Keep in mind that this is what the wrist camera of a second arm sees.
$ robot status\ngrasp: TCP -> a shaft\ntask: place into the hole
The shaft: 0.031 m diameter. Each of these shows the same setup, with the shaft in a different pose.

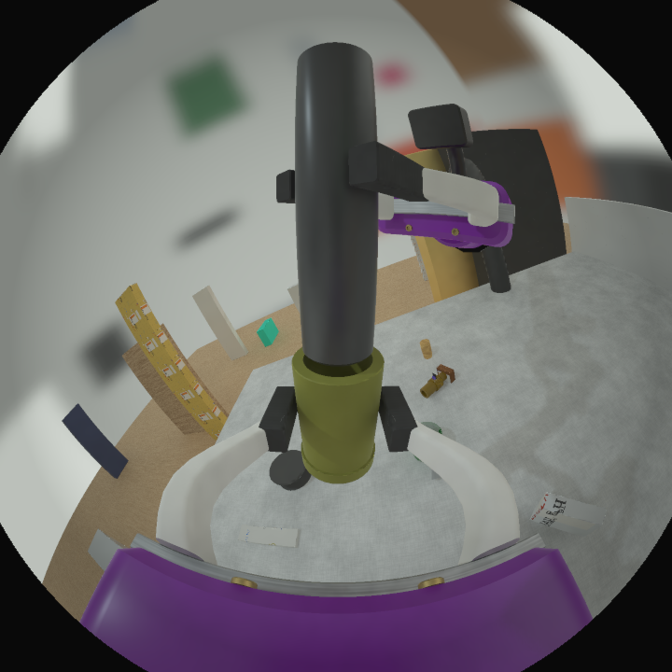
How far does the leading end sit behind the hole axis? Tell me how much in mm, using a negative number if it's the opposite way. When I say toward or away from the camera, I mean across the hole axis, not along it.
0.0
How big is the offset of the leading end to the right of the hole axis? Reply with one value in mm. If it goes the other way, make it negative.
0.0
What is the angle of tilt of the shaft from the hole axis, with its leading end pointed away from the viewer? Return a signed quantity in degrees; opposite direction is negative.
0
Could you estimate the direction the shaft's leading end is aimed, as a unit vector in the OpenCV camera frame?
[0.01, 0.91, 0.42]
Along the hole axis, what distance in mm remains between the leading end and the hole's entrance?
3.5 mm

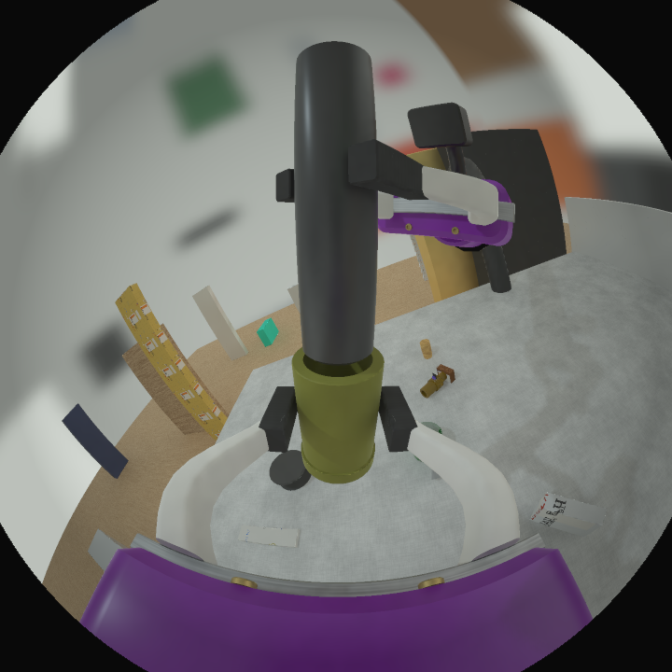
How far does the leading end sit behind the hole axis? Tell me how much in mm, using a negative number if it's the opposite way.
-0.1
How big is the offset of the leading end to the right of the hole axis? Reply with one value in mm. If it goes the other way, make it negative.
+0.1
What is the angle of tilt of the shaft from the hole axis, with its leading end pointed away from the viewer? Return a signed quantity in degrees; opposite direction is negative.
0
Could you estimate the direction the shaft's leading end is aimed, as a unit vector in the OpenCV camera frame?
[0.01, 0.91, 0.42]
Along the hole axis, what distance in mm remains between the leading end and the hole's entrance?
4.0 mm

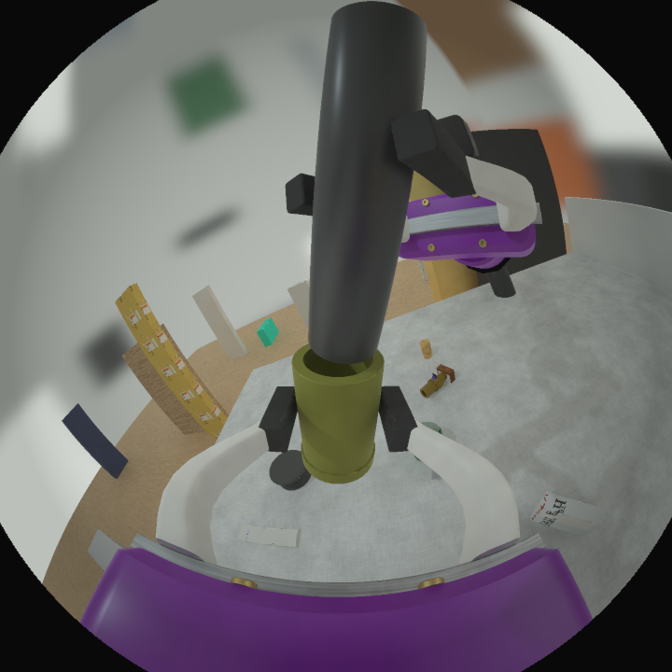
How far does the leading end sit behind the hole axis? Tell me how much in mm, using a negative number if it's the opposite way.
+2.0
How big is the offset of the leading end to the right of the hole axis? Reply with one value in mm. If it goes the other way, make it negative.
+2.2
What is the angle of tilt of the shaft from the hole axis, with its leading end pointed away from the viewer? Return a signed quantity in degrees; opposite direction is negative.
+13
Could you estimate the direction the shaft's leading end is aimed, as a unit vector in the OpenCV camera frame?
[-0.08, 0.78, 0.62]
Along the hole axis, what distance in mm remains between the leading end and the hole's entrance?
6.3 mm
